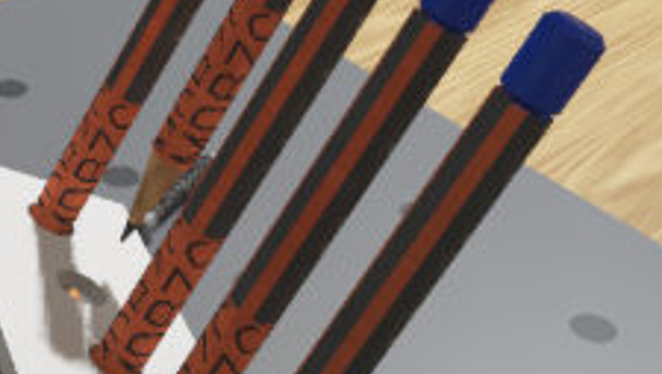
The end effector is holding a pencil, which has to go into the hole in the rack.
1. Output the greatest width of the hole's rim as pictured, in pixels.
58
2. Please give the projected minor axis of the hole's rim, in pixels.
25
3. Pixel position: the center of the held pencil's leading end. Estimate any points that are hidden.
[121, 241]
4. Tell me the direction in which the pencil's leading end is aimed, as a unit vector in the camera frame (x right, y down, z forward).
[-0.42, 0.78, 0.47]
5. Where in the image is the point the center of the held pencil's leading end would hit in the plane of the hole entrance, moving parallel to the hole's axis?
[103, 272]
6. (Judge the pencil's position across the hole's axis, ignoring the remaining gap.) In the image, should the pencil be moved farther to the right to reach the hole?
No
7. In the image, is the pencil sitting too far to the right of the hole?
Yes
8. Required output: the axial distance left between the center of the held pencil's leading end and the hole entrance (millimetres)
6.6
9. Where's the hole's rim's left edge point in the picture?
[56, 272]
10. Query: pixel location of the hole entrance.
[81, 287]
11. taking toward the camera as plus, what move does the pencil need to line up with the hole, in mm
+9.1 mm
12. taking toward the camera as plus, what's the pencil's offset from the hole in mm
-9.1 mm
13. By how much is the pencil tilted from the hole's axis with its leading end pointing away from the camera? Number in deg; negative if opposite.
+4
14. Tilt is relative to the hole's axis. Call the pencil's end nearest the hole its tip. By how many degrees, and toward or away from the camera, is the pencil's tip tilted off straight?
4 degrees, away from the camera.
